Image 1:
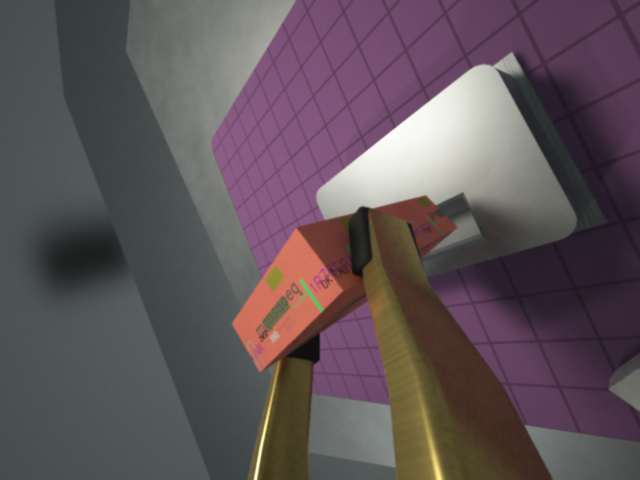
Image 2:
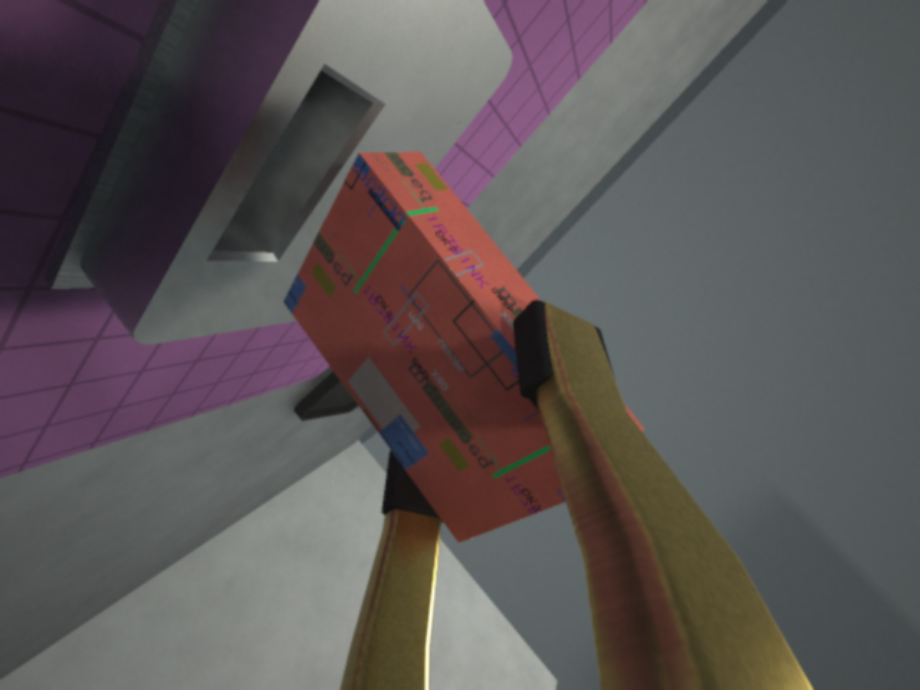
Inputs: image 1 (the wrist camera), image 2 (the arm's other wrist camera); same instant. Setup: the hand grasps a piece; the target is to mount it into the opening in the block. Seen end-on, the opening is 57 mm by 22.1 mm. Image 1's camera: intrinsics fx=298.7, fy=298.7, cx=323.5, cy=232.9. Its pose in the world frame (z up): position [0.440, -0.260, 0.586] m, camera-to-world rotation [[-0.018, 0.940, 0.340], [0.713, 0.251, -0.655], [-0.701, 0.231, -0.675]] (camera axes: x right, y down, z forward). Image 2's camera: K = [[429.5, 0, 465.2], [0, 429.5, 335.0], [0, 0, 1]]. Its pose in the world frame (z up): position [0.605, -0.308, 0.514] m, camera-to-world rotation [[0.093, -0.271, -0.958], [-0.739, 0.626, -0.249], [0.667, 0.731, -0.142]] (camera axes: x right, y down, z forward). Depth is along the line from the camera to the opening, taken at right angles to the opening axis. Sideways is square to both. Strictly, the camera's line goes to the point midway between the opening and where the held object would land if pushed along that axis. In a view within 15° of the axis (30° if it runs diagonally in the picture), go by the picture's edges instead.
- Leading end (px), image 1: (402, 247)
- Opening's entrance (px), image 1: (423, 237)
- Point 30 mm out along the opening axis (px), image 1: (394, 251)
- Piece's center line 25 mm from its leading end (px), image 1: (377, 259)
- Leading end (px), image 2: (345, 232)
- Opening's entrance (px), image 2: (296, 181)
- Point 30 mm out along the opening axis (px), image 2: (365, 257)
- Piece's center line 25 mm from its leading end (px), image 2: (400, 304)
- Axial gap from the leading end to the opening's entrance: 21.2 mm
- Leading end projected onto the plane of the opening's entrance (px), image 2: (298, 179)
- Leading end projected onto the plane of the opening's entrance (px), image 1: (422, 237)

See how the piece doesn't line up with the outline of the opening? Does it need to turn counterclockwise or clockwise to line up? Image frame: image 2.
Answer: clockwise

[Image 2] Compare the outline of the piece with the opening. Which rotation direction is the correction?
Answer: Clockwise

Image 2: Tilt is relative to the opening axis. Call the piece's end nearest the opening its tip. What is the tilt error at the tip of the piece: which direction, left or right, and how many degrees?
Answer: Right, 4°

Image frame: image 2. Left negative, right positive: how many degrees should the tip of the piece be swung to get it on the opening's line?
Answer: -4°

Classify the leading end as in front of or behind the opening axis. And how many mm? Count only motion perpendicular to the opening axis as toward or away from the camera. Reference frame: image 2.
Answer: In front, 0.2 mm

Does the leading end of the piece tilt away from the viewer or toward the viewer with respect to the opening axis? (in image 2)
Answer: Toward

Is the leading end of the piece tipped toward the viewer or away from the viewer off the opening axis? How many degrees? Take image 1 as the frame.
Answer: Away, 5°

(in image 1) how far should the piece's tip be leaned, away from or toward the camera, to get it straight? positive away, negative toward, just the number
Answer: -5°
